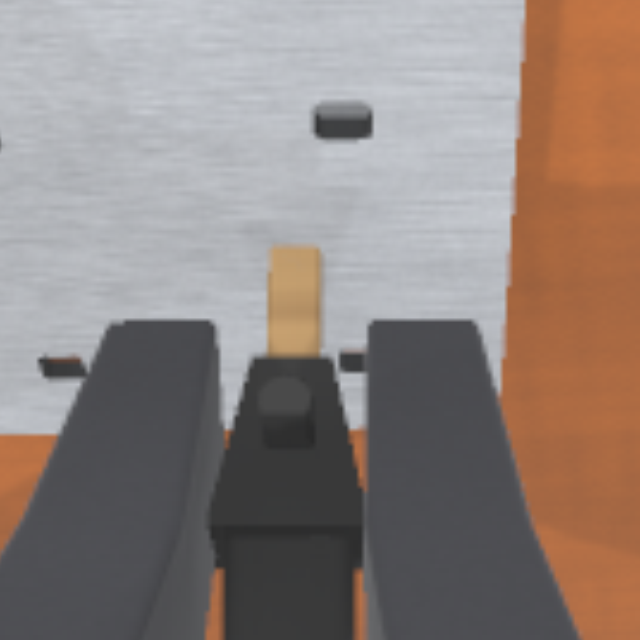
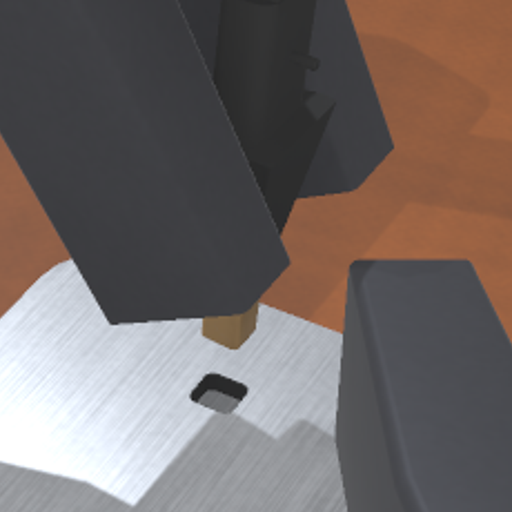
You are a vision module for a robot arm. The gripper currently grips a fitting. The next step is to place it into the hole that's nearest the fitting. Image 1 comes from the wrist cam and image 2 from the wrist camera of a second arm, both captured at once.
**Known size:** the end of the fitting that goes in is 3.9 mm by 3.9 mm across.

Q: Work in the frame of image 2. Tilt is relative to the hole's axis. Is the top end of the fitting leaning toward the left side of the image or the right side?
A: Right side

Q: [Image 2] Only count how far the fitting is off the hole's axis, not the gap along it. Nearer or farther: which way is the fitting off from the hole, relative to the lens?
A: Nearer
